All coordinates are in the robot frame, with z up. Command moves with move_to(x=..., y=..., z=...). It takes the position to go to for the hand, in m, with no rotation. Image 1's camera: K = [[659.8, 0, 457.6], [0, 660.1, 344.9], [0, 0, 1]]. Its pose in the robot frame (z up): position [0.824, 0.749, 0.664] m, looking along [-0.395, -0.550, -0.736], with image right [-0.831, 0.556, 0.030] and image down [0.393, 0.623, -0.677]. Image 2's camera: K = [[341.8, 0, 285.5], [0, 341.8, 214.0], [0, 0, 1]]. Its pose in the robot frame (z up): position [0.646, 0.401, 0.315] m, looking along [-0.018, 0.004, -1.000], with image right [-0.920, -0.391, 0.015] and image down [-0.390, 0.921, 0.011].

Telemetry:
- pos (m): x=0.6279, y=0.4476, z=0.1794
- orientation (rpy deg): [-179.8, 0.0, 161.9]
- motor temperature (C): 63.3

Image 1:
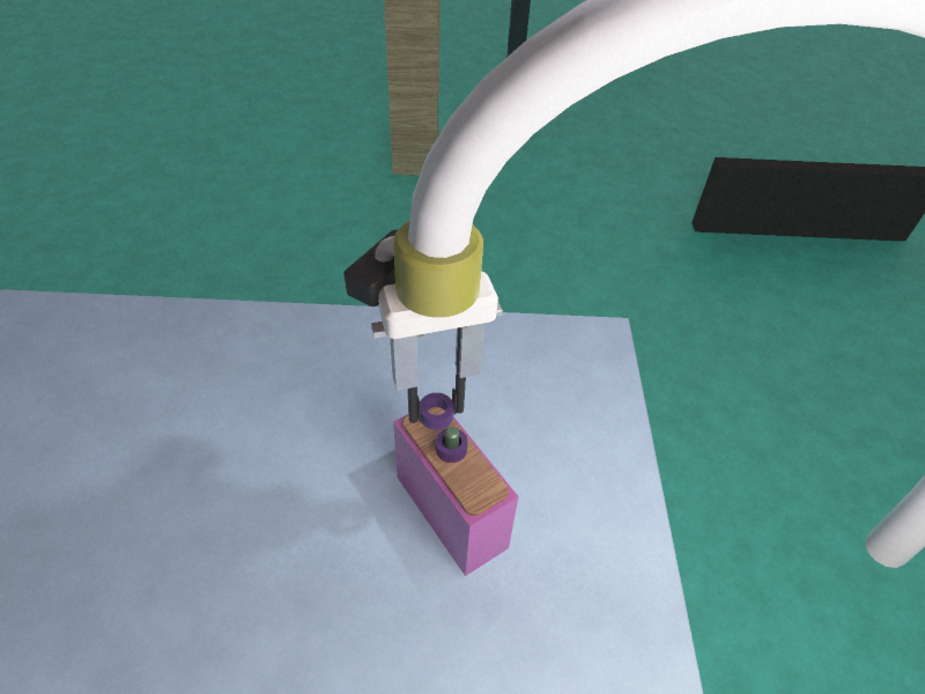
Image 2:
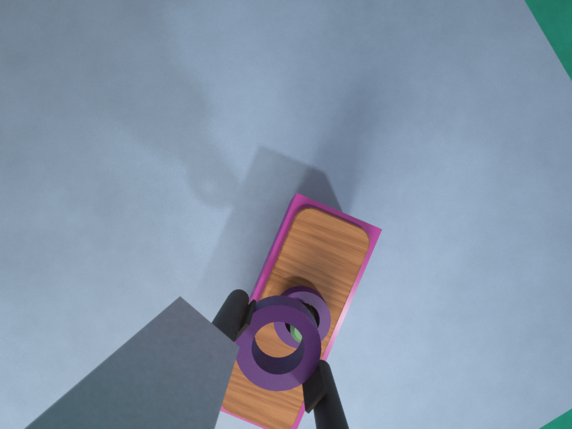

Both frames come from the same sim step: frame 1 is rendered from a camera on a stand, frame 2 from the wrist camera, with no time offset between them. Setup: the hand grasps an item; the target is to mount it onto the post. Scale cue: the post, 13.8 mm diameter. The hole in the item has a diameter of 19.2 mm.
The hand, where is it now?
x=0.6279, y=0.4476, z=0.1794
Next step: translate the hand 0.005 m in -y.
move_to(x=0.6279, y=0.4426, z=0.1794)
